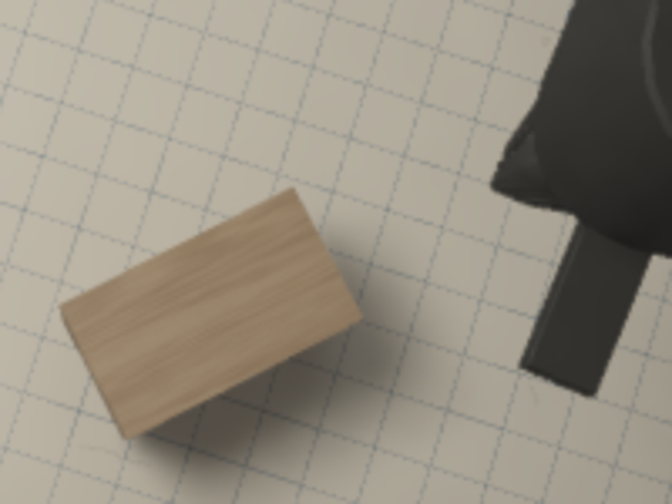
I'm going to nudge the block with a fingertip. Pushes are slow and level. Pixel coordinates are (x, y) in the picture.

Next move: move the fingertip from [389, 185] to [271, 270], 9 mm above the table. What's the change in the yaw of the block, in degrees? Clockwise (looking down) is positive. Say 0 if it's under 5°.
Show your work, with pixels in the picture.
In the picture, it goes mostly left.
The center of mass is at [202, 319]. Projected to the push's height, it's at [197, 324].
The push's line passes through the center of mass.
Pushing left, through the center of mass, slides it with almost no turn.
Answer: 0
